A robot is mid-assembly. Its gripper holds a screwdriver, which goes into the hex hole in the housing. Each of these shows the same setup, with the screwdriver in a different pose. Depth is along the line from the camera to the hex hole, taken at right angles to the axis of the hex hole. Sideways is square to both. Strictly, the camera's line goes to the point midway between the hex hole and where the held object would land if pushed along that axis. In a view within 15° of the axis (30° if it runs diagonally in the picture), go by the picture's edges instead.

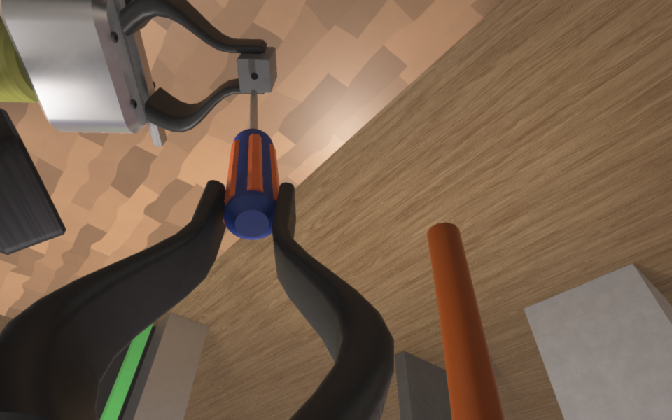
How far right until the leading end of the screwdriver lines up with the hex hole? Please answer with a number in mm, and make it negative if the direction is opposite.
-3.5
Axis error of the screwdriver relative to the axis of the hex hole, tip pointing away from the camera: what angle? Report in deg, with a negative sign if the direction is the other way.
9
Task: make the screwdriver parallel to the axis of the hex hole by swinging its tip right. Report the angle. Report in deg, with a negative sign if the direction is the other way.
7
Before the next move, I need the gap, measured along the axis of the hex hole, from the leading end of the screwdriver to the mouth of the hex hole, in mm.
4.8

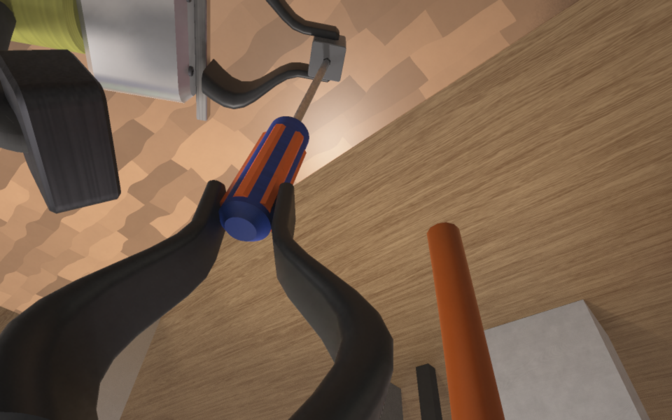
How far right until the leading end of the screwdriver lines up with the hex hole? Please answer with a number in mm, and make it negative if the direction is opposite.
0.1
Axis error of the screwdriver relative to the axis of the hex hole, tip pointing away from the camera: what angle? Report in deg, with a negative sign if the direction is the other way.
-7
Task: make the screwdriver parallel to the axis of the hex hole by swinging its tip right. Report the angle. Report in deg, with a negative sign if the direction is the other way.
-9
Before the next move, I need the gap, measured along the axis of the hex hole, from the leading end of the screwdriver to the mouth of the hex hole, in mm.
0.8

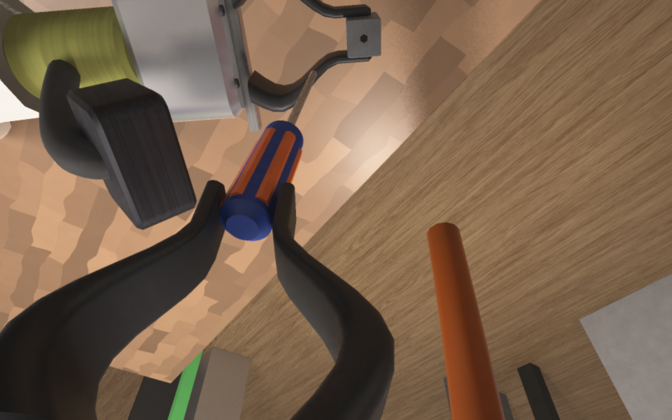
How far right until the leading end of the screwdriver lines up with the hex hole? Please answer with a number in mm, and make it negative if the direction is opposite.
24.9
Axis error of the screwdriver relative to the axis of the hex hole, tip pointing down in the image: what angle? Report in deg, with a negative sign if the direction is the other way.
-5
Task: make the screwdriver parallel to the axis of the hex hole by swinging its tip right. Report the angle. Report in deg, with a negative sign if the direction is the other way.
-6
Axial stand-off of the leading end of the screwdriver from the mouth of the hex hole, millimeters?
Hard to tell when looking along the axis: roughly 0 to 20 mm. A side view would settle it.

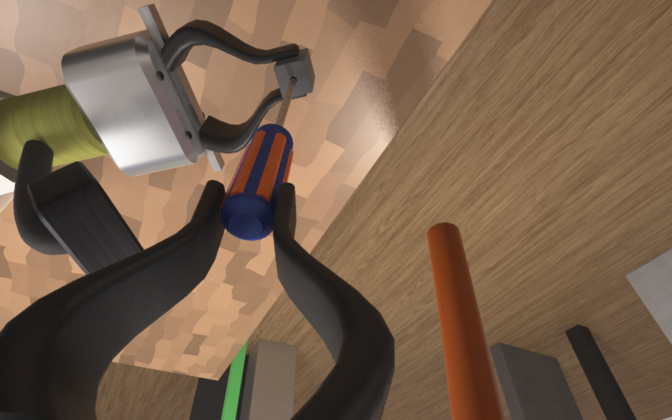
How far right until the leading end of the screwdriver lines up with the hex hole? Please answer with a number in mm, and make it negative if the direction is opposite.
-0.1
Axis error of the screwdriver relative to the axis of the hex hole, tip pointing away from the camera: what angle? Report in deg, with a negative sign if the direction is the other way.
0
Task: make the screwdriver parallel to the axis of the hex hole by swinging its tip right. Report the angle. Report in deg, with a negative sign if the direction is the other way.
0
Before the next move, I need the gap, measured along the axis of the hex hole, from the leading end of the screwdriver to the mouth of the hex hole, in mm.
2.2

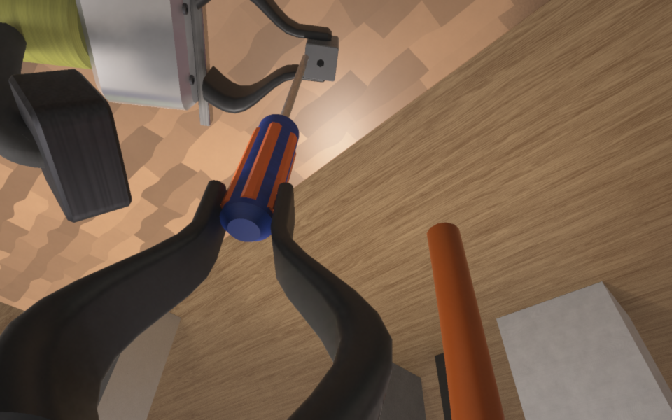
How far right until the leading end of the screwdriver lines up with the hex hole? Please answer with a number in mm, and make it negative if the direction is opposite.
7.8
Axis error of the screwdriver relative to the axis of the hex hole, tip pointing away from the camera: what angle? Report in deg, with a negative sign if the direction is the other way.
-6
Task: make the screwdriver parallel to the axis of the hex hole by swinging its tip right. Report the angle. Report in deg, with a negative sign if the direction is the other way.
-3
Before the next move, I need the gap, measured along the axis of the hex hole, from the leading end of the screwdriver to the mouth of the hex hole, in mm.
6.4

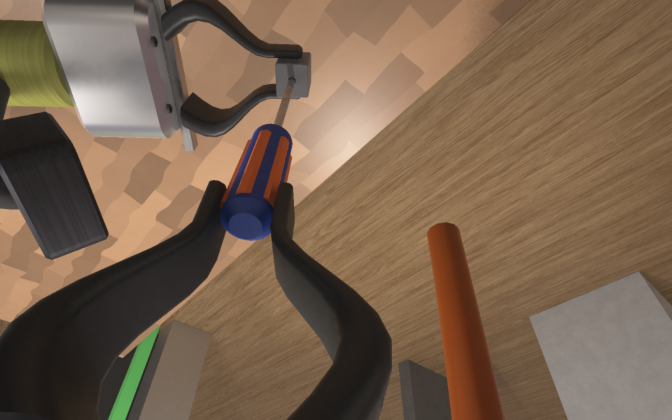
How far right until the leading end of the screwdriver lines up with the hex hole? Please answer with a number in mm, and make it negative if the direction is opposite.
0.0
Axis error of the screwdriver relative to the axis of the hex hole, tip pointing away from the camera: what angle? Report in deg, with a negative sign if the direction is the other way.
0
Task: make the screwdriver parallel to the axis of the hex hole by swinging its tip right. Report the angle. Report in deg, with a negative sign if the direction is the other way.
0
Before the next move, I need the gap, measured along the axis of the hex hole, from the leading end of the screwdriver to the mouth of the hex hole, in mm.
0.7
